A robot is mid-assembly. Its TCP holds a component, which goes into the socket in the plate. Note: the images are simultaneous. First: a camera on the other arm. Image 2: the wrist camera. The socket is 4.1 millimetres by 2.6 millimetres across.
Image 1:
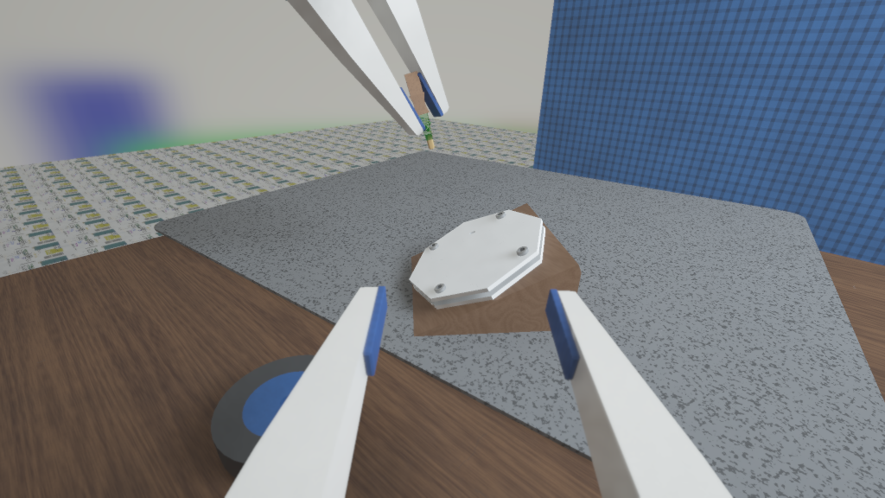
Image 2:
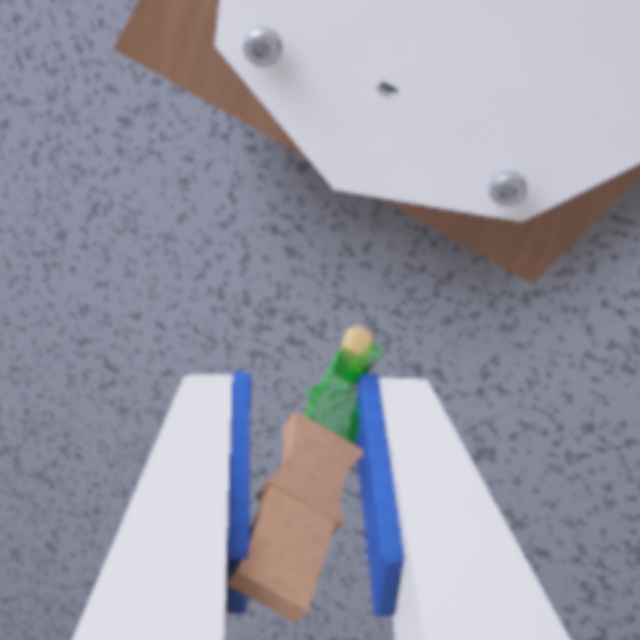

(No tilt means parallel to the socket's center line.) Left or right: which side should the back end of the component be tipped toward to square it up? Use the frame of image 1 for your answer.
Left

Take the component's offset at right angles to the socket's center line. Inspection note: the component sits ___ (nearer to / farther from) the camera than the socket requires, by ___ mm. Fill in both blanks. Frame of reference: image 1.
Farther from, 1.9 mm
